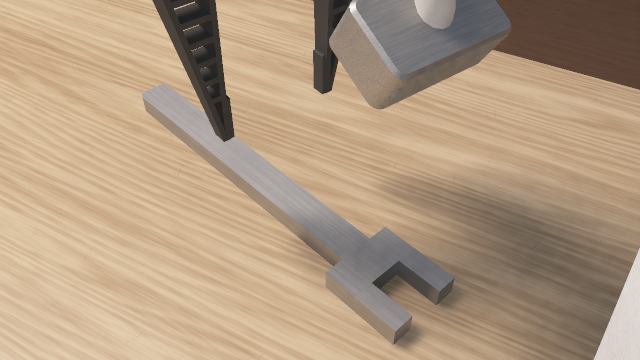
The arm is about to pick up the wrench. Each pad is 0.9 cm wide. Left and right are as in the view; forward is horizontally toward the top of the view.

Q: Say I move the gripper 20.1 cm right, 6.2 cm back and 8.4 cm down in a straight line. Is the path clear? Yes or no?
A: No
